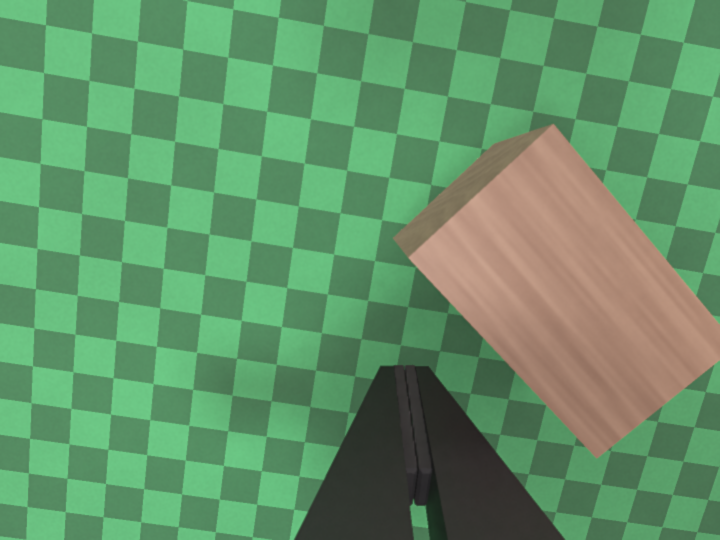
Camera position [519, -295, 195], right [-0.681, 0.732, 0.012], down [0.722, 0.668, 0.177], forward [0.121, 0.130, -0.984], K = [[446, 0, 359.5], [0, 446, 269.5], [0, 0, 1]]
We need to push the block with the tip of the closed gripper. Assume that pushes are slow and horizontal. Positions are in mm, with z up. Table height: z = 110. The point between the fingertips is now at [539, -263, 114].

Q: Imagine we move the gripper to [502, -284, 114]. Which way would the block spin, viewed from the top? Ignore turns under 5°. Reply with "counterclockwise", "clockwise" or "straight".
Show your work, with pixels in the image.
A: The push goes from [402, 380] to [465, 161].
In the image, it goes mostly up.
The center of mass is at [539, 284]. Projected to the push's height, it's at [521, 274].
The push's line passes left of the center of mass.
Pushing up, left of the center of mass, turns it clockwise.
Answer: clockwise

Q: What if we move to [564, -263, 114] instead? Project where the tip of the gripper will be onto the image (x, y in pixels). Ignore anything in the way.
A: [317, 465]

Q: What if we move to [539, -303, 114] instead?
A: [247, 243]
